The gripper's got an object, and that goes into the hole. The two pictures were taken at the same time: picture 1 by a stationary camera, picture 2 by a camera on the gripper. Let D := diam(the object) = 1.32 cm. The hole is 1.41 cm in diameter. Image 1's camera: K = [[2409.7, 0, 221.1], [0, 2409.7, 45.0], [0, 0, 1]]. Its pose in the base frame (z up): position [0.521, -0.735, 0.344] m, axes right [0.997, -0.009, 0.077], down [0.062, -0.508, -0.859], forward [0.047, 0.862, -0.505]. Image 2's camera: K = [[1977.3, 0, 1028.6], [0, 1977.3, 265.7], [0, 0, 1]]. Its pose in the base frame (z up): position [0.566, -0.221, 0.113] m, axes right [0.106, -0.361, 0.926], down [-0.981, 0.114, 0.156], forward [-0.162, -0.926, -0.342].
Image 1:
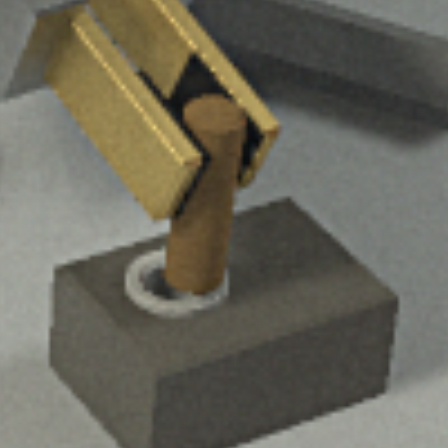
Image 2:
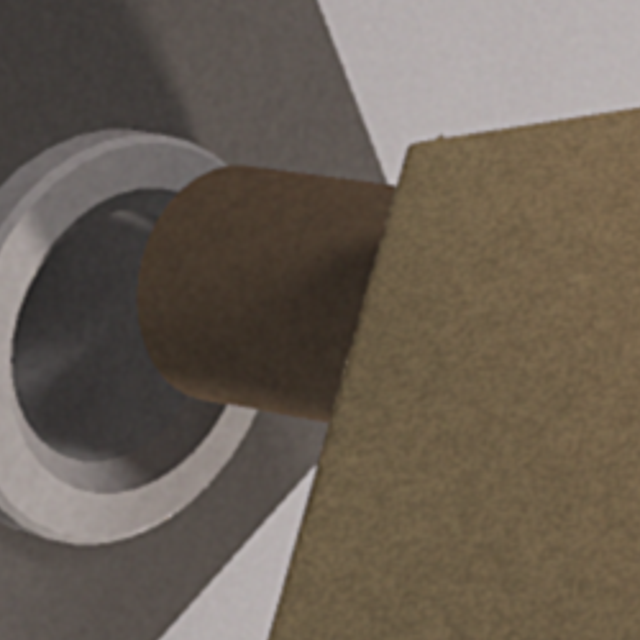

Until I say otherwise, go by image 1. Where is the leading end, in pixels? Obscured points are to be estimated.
(193, 280)

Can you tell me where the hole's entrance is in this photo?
(177, 277)

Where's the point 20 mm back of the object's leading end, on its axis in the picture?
(203, 205)

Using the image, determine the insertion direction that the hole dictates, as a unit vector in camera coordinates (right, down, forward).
[-0.08, 0.86, 0.51]

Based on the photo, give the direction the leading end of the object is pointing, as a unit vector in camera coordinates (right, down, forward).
[-0.11, 0.86, 0.50]

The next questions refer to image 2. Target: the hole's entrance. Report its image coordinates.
(138, 341)

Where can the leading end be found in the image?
(210, 280)

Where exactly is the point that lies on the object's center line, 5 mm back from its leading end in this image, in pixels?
(281, 291)

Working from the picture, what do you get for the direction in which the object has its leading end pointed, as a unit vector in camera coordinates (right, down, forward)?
[-0.93, -0.12, 0.35]

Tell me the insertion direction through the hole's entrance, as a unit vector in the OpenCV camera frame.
[-0.93, -0.16, 0.34]

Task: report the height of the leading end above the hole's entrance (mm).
1.9

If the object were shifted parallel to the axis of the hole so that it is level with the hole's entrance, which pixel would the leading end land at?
(184, 274)

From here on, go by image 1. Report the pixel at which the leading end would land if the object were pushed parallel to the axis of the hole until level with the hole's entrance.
(192, 287)

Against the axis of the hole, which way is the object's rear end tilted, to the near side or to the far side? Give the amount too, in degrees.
0°

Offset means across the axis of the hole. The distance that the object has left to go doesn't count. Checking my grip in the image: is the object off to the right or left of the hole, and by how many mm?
Right, 3.5 mm

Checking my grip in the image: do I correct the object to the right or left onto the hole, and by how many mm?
Left, 3.5 mm

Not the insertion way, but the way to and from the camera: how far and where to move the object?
3.0 mm farther from the camera

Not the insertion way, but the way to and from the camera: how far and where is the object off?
3.0 mm too close to the camera

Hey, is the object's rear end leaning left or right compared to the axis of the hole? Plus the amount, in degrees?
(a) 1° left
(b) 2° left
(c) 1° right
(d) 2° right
d

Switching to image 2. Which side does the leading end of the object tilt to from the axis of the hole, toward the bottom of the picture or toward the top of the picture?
Down

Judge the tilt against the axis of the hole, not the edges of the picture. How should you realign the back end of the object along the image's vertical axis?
Tilt it down
